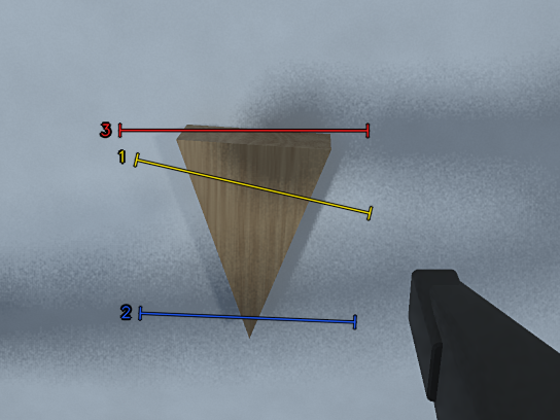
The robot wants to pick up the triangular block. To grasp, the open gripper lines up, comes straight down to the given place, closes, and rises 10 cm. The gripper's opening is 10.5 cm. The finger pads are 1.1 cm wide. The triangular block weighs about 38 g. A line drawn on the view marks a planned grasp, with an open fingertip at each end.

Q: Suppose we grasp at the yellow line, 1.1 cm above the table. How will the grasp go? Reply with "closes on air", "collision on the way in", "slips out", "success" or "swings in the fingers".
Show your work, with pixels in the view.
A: Open fingertips: (136, 159) and (369, 213)
Way in: clear.
The fingers overlap it by 0.9 cm from their tips.
Width at the pads: 5.2 cm
Once gripped, the pads press on it about 20° from head-on.
Weight: about 38 g
Center of mass: (254, 206), 1.1 cm horizontally from the middle of where it's gripped
The pads can hold that.
Answer: success
